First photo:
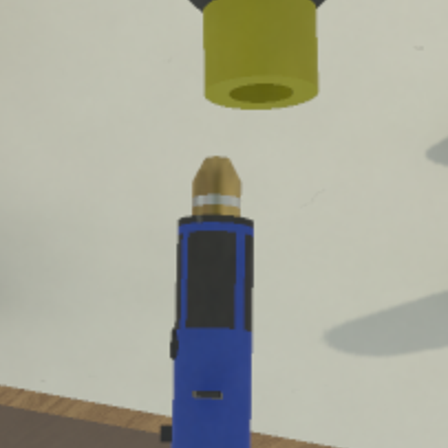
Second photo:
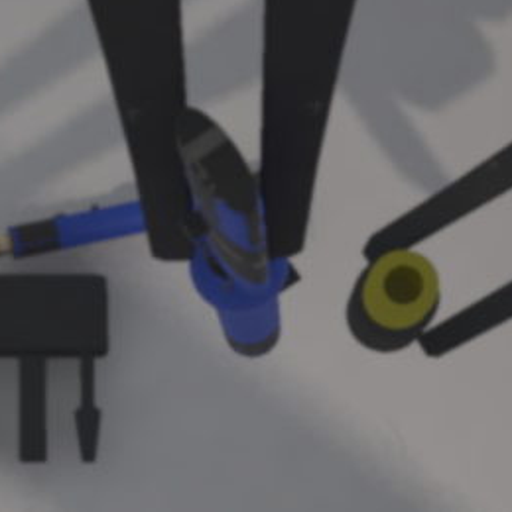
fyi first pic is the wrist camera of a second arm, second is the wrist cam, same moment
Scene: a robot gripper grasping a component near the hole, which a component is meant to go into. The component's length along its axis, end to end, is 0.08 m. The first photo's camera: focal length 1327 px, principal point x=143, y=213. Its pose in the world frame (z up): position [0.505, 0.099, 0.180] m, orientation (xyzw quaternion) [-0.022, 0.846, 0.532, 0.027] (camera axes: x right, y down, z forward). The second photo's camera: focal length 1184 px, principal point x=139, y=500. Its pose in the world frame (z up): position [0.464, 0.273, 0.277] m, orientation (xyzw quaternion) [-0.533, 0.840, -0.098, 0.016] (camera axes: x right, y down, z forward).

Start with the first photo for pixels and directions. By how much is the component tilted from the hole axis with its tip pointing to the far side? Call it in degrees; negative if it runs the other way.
-0.9

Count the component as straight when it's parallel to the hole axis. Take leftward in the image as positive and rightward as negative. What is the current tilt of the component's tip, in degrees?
-2.1°

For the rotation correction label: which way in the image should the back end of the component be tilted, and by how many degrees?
Right, 2.1°

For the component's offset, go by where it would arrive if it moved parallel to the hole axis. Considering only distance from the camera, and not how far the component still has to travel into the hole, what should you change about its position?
Move it closer to the camera
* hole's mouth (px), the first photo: x=261, y=93
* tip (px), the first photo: x=217, y=159
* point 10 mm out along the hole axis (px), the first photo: x=263, y=203
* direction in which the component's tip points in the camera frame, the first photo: [0.03, -0.98, 0.19]
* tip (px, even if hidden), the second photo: x=254, y=337
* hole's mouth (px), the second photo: x=403, y=284
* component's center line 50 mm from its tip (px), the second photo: x=236, y=253
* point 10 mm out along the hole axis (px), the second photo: x=412, y=270
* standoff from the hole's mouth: 0.2 mm
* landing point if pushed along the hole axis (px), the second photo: x=254, y=338
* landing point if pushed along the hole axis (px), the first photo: x=217, y=157
